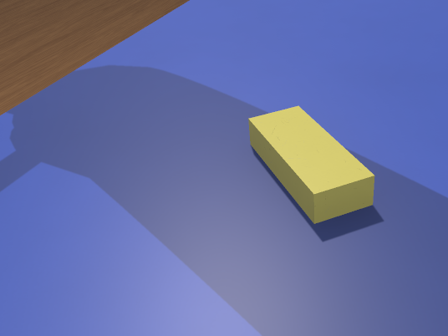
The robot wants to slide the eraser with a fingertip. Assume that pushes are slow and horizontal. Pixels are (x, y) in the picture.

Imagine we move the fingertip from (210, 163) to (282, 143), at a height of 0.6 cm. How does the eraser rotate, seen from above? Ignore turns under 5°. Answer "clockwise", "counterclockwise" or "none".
clockwise

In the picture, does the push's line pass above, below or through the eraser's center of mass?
Above it

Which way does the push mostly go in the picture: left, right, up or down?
right
